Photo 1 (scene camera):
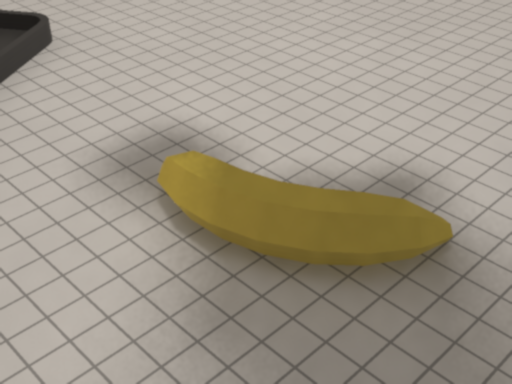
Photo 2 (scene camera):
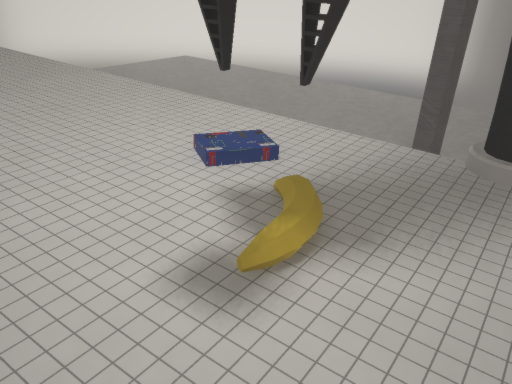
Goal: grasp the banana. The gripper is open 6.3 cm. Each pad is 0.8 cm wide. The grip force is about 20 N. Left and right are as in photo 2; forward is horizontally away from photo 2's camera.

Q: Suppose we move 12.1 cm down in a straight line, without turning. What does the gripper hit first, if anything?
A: The banana
